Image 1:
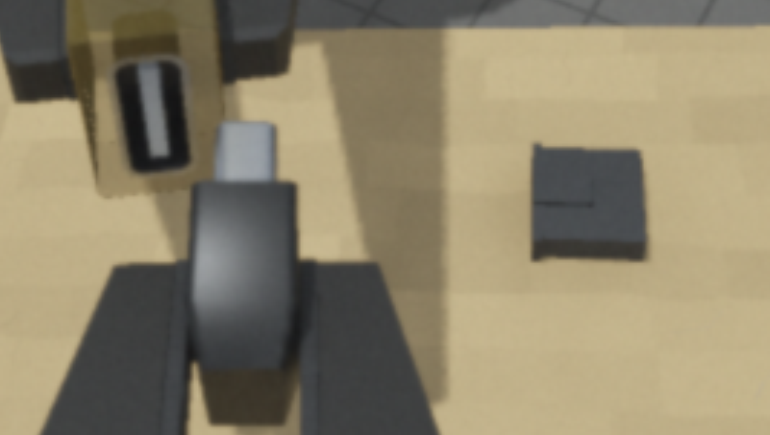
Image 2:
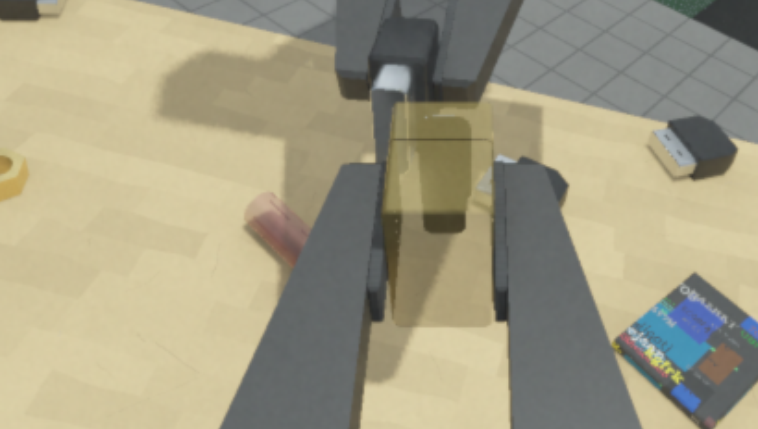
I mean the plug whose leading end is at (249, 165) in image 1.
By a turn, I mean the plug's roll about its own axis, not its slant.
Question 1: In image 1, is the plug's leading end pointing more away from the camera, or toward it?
Away

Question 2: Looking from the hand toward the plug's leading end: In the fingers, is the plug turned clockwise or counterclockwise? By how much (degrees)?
0°
